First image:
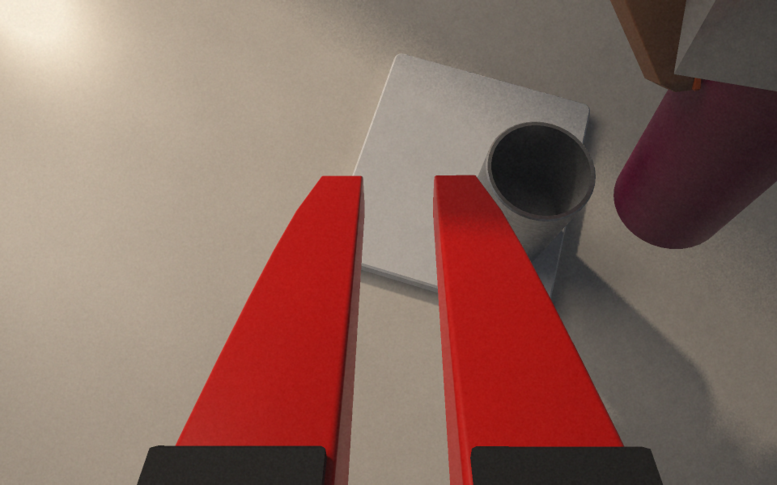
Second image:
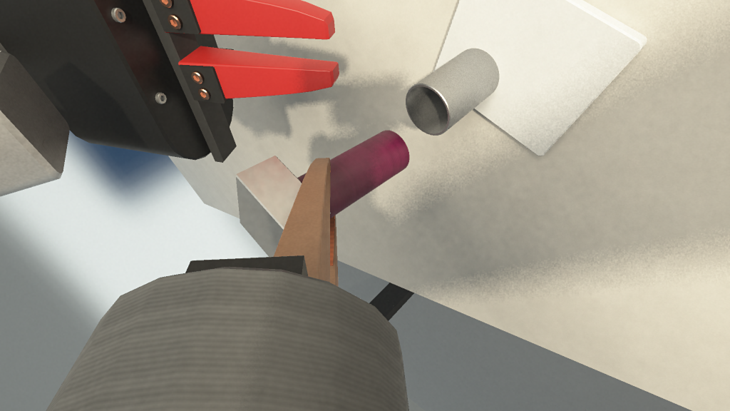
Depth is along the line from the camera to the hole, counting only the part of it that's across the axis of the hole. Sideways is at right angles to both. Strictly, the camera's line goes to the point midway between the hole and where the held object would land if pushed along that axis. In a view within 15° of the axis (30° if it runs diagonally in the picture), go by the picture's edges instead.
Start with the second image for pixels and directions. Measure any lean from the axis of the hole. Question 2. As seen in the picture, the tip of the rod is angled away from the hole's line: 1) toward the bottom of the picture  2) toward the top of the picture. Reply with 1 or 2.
1

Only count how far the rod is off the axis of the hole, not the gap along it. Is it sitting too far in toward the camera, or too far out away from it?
Too far out away from it

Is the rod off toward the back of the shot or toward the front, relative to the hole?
Toward the back

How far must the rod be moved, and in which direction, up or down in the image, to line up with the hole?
6 mm up

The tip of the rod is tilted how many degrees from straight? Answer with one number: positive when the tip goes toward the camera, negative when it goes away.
-7.3°

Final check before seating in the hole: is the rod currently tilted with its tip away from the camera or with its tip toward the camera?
It is tilted with its tip 7.3° away from the camera.
